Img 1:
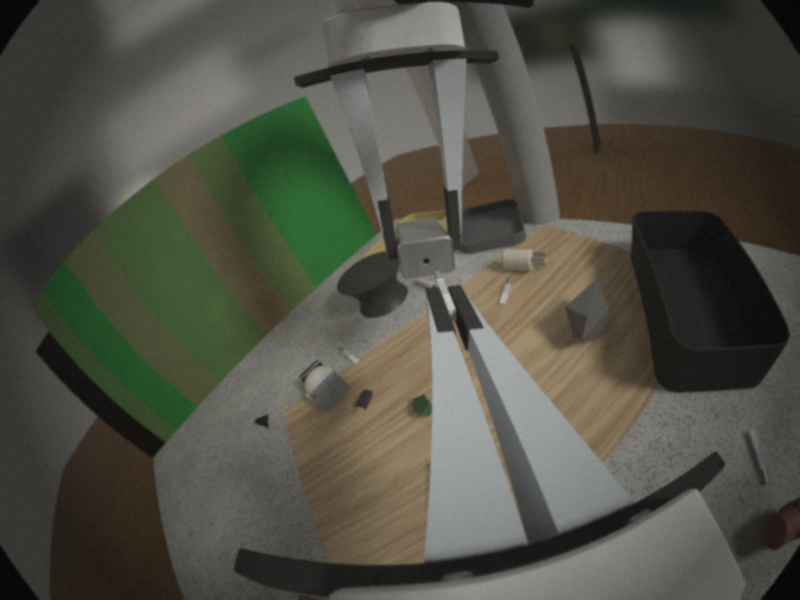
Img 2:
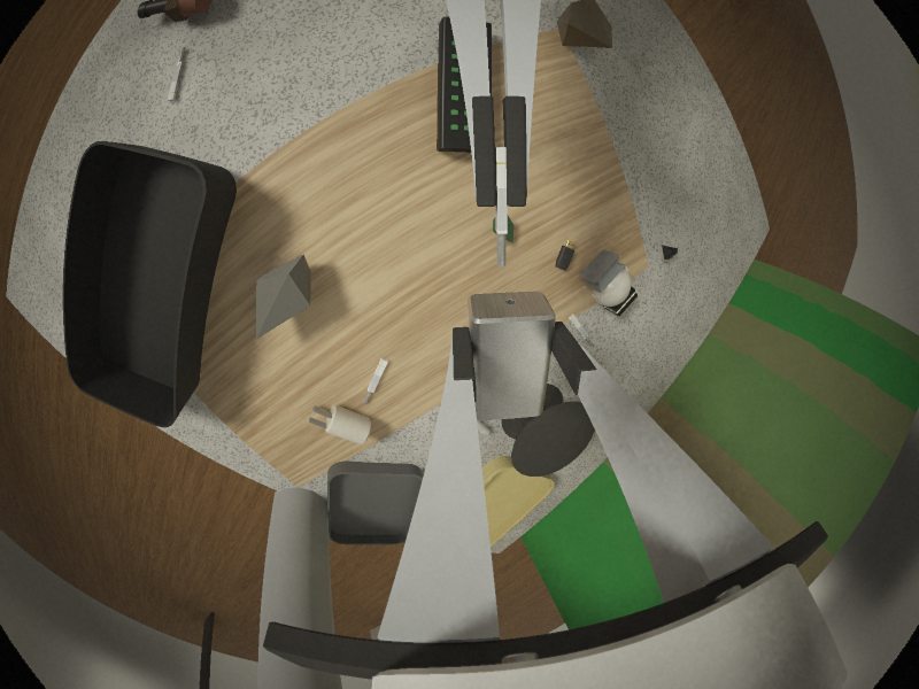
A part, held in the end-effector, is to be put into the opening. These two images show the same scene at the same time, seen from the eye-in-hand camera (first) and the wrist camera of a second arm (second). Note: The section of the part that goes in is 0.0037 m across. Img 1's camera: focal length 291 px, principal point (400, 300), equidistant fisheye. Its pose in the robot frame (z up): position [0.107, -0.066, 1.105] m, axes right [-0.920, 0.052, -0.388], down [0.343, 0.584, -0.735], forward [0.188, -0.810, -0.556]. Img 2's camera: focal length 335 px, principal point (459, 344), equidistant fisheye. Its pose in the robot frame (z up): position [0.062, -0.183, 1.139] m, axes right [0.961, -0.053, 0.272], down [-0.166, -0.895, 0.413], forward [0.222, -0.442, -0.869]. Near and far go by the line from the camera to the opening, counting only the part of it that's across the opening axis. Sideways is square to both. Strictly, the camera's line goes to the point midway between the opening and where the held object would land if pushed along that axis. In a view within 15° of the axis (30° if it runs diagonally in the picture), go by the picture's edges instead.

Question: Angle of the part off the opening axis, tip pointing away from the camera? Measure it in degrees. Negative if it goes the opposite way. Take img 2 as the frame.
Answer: 0

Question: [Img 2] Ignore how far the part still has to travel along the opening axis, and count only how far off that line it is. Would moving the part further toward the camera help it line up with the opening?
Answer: Yes

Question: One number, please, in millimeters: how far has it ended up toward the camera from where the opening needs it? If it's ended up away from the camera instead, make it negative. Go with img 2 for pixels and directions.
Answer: -2 mm
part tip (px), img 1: (436, 273)
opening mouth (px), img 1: (426, 261)
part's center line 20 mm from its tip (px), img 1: (441, 288)
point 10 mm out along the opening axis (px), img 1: (428, 267)
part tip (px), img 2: (501, 264)
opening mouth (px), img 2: (510, 301)
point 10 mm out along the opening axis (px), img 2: (511, 280)
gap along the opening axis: 16 mm
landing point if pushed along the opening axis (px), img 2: (501, 299)
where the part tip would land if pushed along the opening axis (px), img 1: (432, 264)
